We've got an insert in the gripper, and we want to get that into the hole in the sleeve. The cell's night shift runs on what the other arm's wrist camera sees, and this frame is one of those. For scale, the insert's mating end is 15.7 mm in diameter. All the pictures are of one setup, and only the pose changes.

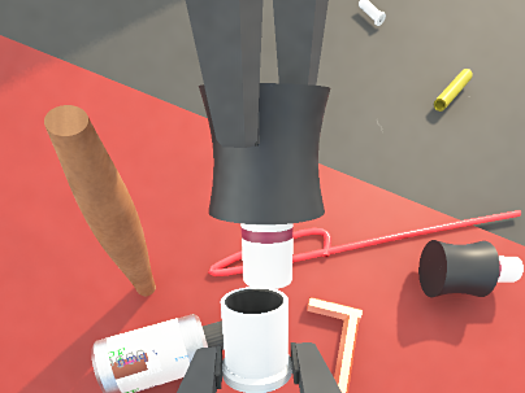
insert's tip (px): [268, 280]
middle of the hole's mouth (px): [254, 300]
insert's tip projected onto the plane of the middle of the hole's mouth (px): [268, 297]
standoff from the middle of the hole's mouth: 6.3 mm

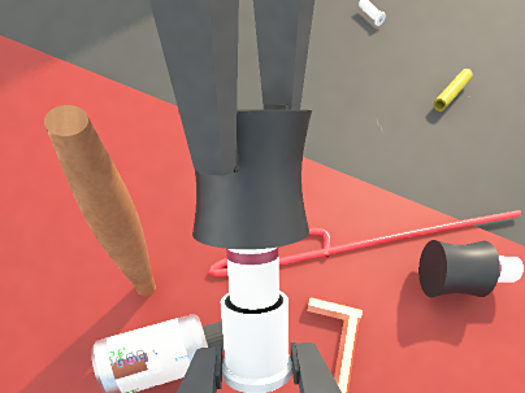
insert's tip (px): [254, 298]
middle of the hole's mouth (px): [254, 300]
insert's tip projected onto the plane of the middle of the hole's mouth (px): [254, 301]
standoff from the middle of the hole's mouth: 1.0 mm

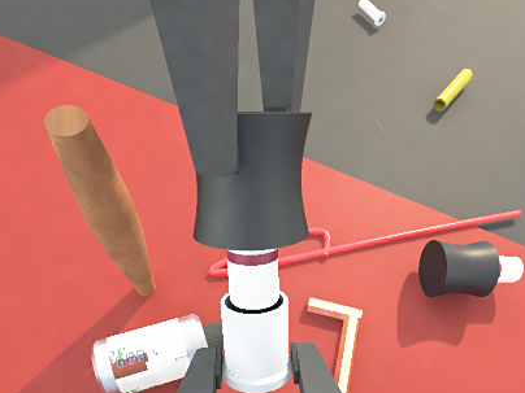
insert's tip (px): [254, 299]
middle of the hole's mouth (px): [254, 300]
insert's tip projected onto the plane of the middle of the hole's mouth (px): [254, 300]
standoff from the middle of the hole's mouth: 0.4 mm

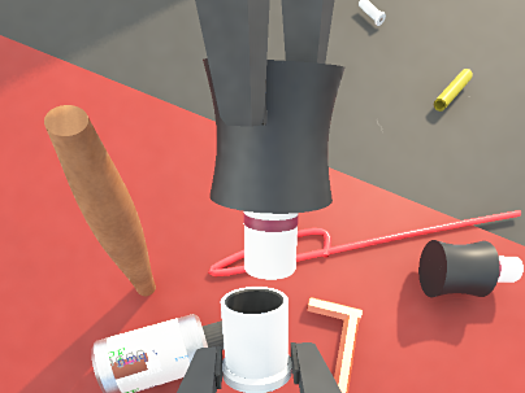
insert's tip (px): [269, 269]
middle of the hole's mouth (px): [254, 300]
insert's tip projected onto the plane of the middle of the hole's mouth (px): [270, 301]
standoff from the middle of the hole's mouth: 11.3 mm

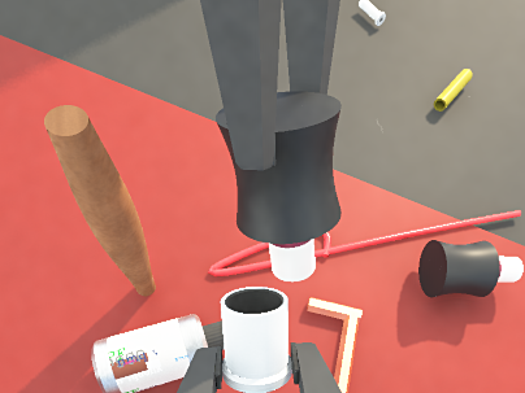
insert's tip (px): [293, 268]
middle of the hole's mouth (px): [254, 300]
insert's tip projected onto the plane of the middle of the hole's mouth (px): [293, 277]
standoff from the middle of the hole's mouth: 3.2 mm
